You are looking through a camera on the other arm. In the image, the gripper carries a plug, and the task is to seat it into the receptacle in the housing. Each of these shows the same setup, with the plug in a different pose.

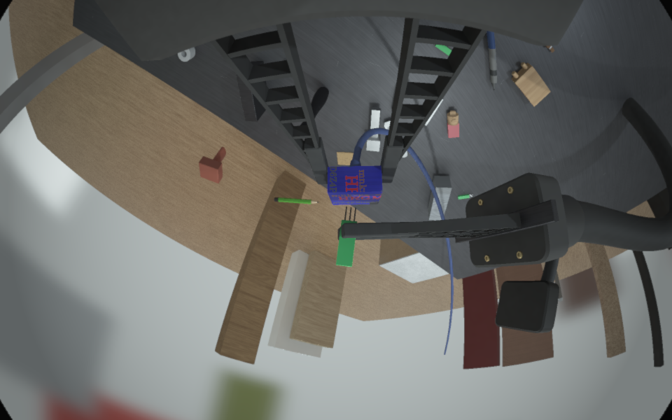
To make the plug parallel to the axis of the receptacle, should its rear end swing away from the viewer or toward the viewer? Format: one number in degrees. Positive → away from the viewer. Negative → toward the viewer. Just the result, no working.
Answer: 0
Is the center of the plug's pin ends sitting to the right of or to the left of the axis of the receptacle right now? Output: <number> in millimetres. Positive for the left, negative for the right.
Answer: +2.9
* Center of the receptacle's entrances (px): (356, 197)
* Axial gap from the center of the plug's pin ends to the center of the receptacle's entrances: 6.1 mm

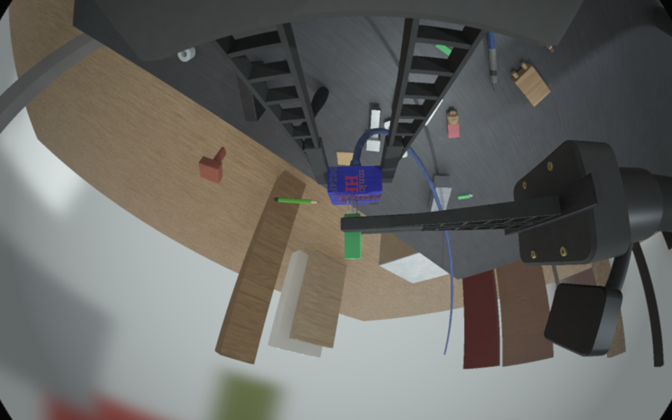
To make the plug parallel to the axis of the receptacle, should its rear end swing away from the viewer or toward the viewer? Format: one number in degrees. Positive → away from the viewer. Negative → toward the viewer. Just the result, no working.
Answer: 0
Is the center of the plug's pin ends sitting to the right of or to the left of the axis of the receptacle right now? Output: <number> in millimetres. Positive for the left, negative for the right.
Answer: +2.3
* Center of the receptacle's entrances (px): (356, 197)
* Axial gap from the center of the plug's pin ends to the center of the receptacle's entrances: 2.0 mm

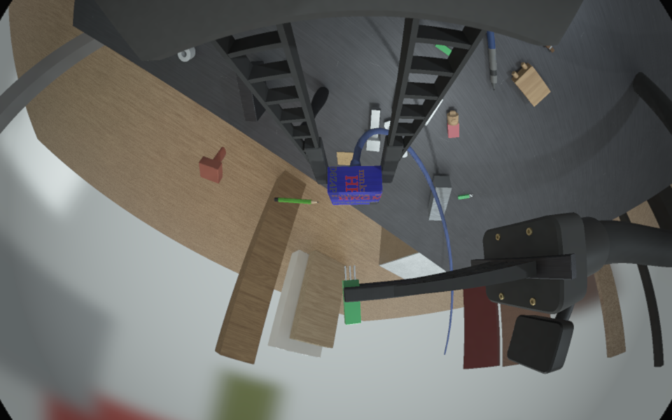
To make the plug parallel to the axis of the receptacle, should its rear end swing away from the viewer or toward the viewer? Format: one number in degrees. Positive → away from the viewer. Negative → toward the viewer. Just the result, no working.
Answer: -2
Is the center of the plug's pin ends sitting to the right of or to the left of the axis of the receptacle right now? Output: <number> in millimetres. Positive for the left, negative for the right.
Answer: +4.1
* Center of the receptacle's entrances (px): (356, 197)
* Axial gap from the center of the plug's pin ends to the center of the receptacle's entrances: 38.2 mm

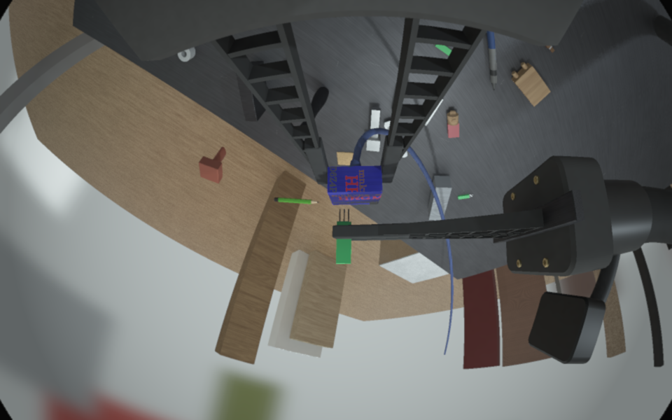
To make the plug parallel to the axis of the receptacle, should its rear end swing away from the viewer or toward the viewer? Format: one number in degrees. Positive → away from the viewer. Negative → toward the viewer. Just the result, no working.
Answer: 0
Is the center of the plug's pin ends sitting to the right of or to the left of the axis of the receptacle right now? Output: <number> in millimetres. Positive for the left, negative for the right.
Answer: +7.0
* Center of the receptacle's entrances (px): (356, 197)
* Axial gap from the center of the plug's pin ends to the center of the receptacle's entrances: 4.7 mm

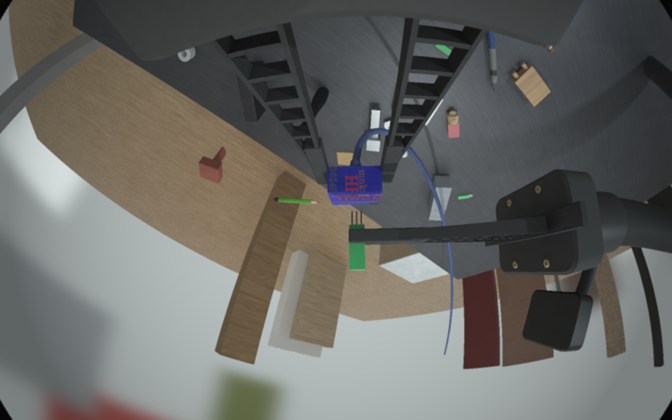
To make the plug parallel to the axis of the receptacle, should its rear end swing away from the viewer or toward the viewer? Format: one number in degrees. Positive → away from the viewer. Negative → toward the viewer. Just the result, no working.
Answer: 0
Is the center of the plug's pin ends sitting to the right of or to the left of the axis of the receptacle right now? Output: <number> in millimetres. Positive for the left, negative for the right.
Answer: 0.0
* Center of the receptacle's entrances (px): (356, 197)
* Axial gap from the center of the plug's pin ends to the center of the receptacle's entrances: 8.1 mm

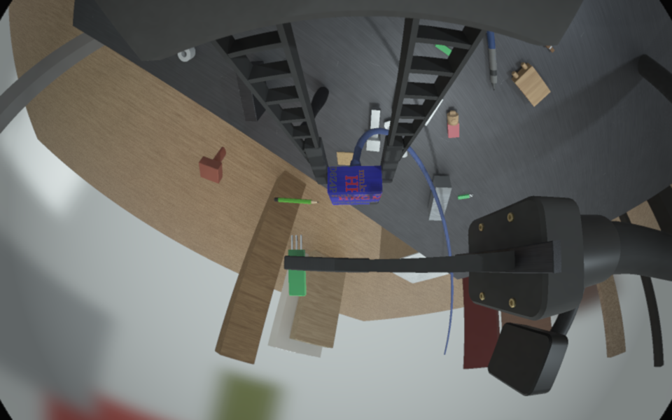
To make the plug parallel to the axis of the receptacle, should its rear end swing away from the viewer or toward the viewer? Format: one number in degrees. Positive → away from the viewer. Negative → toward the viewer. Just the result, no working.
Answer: -2
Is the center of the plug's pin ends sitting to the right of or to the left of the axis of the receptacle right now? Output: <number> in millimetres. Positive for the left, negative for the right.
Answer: +32.6
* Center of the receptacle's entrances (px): (356, 197)
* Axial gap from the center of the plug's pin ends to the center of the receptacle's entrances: 21.9 mm

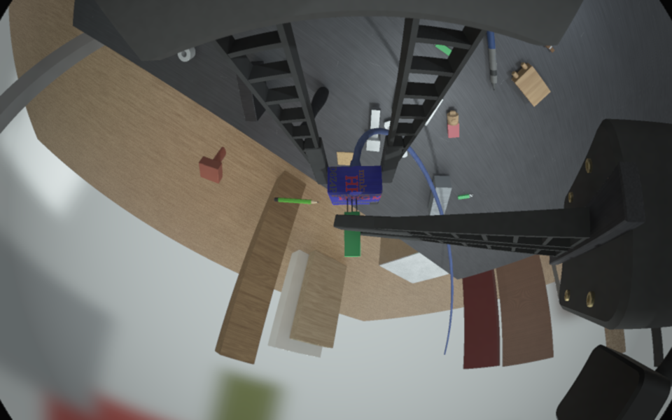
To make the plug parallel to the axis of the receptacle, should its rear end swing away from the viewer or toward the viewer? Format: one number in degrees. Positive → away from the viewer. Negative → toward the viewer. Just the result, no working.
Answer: -1
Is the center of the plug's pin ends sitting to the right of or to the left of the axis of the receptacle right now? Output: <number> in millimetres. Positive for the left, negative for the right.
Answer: +2.5
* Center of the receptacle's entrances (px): (356, 197)
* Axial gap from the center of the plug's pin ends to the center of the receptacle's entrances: 0.9 mm

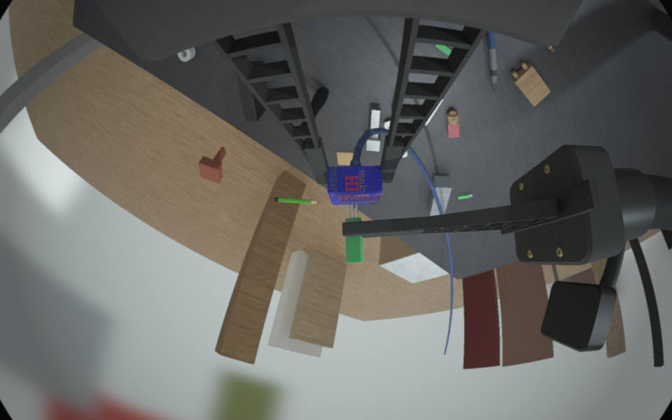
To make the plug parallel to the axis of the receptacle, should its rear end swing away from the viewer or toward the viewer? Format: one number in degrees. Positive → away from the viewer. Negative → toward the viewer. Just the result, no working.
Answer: -1
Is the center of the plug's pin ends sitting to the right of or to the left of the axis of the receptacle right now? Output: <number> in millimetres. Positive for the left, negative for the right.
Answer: +2.1
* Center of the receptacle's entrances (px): (356, 197)
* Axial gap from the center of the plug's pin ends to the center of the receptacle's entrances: 4.2 mm
